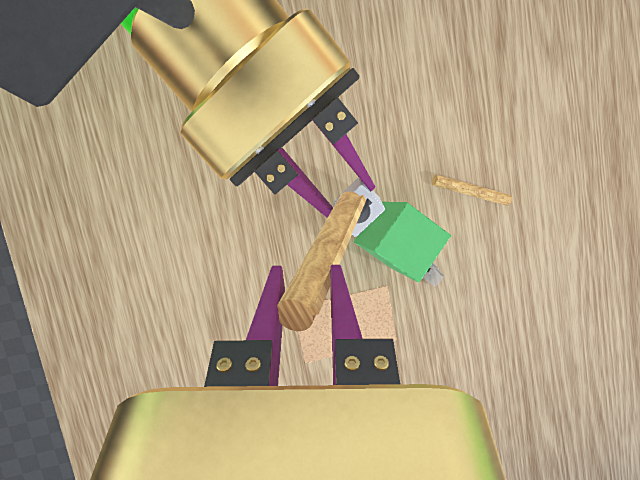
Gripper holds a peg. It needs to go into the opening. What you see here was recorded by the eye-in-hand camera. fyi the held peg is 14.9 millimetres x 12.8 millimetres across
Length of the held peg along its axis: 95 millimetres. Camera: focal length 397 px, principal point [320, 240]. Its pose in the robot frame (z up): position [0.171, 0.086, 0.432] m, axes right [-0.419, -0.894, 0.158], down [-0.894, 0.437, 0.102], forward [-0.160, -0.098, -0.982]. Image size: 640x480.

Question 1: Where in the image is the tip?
[350, 202]
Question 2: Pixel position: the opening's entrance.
[358, 211]
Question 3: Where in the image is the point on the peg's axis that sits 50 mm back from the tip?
[327, 248]
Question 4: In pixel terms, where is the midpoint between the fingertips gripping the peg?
[307, 278]
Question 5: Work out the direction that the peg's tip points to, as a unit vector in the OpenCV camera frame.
[0.26, -0.46, 0.85]
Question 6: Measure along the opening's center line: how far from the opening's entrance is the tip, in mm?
Hard to tell from nearly end-on: roughly 0 to 15 mm. A look from the side would settle it.
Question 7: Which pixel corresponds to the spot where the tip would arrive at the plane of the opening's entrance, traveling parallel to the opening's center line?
[350, 201]
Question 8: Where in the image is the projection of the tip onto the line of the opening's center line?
[358, 212]
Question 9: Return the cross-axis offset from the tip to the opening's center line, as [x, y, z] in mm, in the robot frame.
[-6.7, -1.9, 0.0]
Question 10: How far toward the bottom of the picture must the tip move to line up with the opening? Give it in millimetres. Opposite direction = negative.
5.3
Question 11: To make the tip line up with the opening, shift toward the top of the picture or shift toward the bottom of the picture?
Down
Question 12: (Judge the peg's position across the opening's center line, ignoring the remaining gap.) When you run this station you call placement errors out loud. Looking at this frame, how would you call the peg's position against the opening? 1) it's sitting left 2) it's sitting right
1
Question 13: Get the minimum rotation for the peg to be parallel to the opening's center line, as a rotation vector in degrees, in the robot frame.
[16, 6, -1]
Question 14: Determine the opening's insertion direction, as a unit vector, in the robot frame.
[0.07, -0.26, -0.96]
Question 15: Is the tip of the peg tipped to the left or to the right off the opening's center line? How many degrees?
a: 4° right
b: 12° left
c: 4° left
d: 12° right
d
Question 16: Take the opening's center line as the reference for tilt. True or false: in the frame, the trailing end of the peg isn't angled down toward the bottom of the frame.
False
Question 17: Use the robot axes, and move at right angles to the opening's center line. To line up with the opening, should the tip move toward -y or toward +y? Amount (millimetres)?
-y, 1.9 mm
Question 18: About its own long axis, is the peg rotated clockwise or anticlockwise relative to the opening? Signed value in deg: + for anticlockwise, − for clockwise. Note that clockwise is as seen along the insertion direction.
-20
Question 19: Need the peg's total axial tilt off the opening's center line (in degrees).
17°
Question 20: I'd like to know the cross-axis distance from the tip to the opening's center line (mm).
7.0 mm
